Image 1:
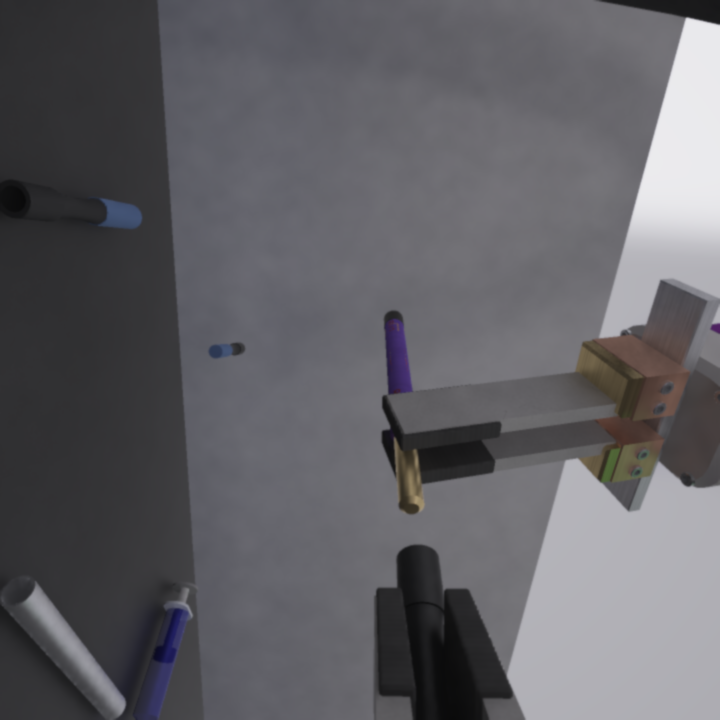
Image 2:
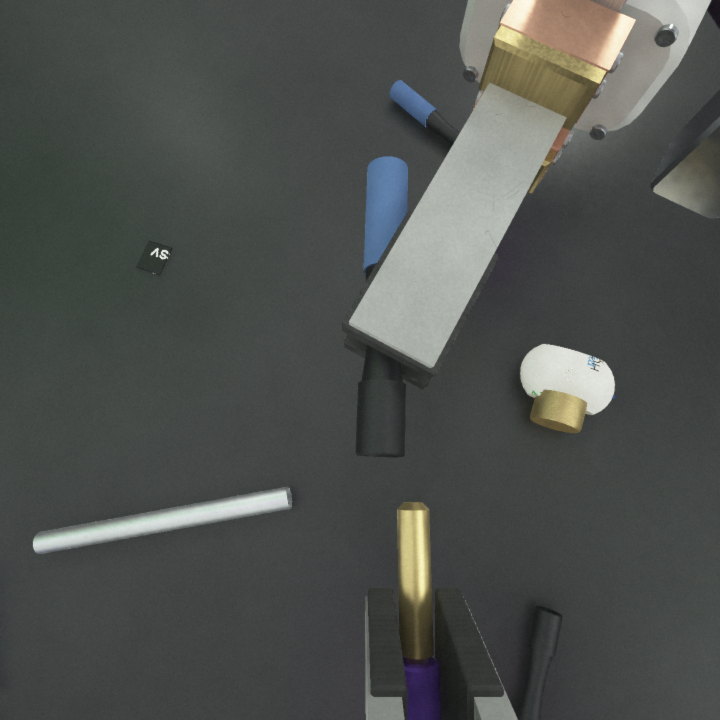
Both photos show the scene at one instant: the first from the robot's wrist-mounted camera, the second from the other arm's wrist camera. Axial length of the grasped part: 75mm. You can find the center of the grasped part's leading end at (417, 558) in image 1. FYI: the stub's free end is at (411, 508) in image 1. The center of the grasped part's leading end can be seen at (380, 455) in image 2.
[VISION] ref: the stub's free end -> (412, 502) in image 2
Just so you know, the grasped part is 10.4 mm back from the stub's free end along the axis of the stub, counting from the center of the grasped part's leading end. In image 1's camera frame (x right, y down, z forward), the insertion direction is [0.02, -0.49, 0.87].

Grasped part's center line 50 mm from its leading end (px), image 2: (385, 256)
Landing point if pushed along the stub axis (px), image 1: (414, 527)
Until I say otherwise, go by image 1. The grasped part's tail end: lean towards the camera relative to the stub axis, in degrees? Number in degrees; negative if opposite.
2.3
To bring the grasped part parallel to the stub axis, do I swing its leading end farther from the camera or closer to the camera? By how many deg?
Closer, 2.3°
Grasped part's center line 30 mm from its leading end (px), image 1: (427, 677)
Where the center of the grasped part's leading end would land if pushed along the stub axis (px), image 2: (380, 502)
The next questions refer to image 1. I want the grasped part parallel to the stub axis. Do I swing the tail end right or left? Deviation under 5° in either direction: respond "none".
none
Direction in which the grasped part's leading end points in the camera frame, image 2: [-0.04, 0.97, -0.25]
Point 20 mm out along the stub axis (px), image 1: (417, 572)
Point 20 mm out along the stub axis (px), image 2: (410, 414)
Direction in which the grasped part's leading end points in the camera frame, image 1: [0.04, -0.46, 0.89]
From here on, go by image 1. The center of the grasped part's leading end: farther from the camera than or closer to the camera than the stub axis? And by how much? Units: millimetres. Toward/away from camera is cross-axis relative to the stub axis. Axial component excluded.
Farther, 7.5 mm
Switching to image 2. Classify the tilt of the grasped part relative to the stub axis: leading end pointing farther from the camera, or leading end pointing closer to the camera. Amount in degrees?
Closer, 1.3°
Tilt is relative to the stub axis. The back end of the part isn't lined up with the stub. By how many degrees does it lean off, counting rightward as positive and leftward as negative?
+2.1°
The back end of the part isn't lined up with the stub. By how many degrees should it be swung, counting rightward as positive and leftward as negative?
-2.1°
